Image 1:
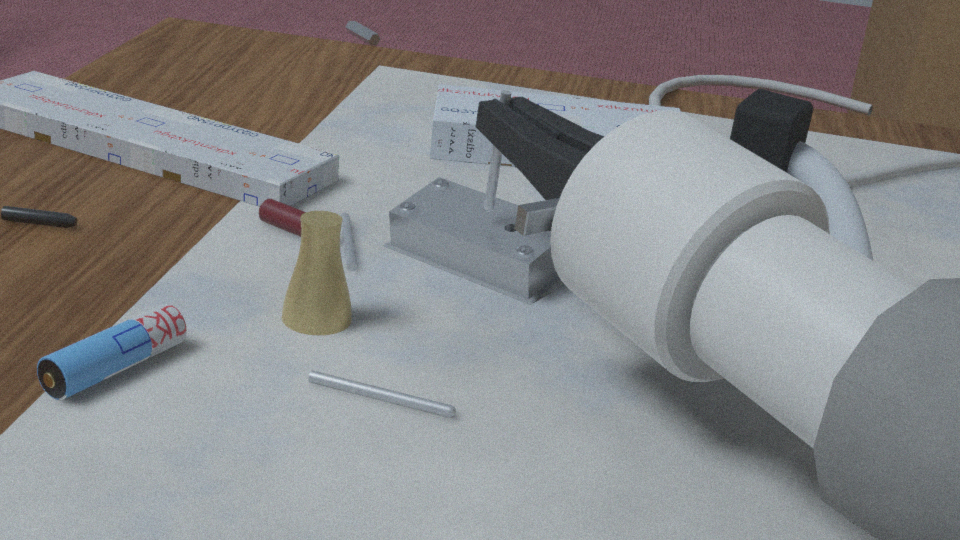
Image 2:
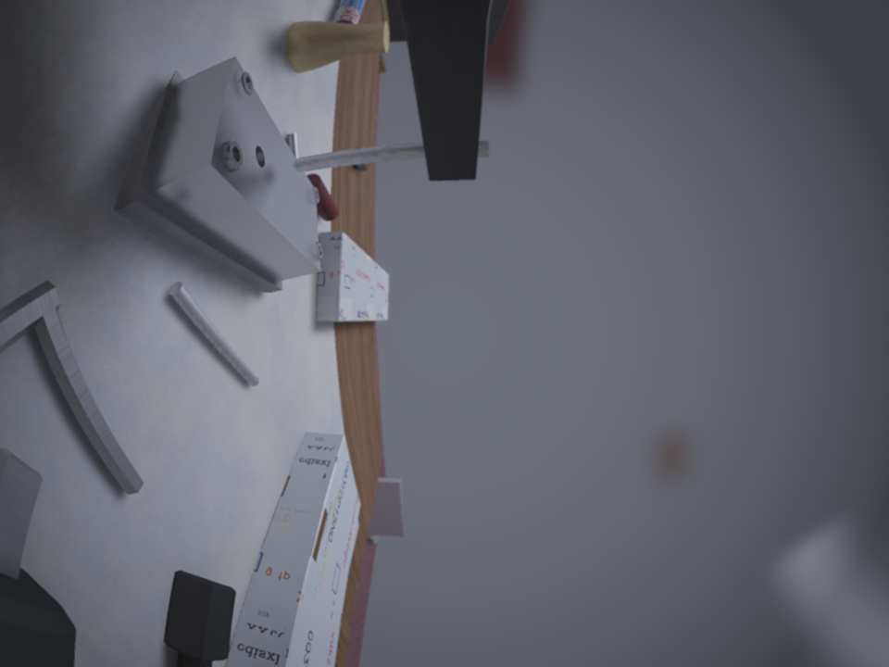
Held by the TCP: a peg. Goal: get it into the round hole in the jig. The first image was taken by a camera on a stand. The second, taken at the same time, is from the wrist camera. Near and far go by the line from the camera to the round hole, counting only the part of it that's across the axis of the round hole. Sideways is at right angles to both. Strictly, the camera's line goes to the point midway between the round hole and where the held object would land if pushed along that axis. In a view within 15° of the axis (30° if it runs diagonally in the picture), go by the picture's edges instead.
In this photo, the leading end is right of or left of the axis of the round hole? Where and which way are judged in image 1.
left
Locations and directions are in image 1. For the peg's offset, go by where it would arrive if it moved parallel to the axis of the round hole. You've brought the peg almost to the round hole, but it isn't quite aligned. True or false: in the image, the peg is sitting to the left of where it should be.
True
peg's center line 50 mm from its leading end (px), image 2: (487, 148)
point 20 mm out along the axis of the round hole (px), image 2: (338, 134)
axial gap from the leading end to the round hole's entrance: 5.2 mm
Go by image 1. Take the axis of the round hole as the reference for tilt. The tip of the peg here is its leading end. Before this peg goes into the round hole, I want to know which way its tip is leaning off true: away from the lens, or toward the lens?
Toward the lens
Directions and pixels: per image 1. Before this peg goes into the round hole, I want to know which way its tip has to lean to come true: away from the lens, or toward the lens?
Away from the lens
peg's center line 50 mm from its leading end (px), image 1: (506, 92)
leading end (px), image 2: (293, 166)
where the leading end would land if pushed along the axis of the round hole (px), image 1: (488, 222)
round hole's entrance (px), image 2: (260, 156)
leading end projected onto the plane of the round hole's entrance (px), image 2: (275, 171)
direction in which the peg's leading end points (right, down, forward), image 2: [-1.00, 0.02, 0.04]
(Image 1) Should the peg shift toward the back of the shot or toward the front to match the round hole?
Toward the front
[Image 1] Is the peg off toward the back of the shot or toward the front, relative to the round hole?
Toward the back
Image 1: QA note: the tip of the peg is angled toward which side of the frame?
Left
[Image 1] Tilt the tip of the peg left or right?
Right
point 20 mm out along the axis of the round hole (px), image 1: (511, 184)
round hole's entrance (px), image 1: (511, 227)
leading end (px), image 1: (488, 211)
